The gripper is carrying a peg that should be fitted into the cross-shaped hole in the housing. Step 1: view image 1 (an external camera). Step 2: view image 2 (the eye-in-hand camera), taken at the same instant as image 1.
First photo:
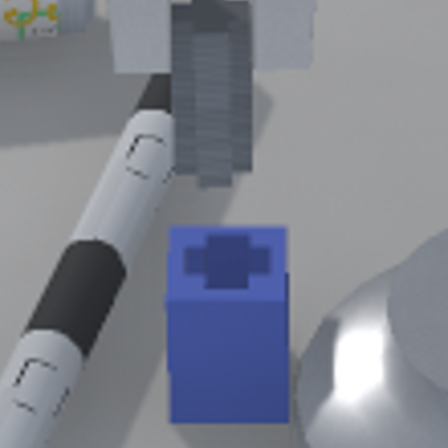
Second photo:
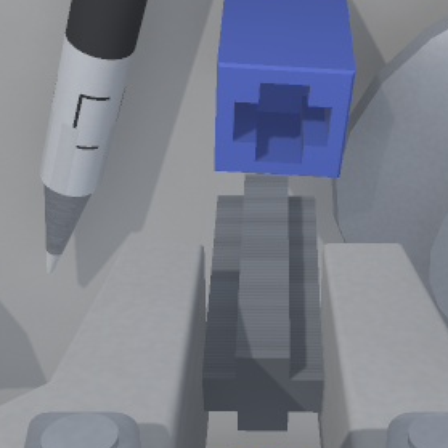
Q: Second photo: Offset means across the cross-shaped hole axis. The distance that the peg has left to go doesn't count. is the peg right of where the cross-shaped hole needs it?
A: no

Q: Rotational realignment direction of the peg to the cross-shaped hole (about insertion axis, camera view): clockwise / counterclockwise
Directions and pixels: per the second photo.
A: clockwise
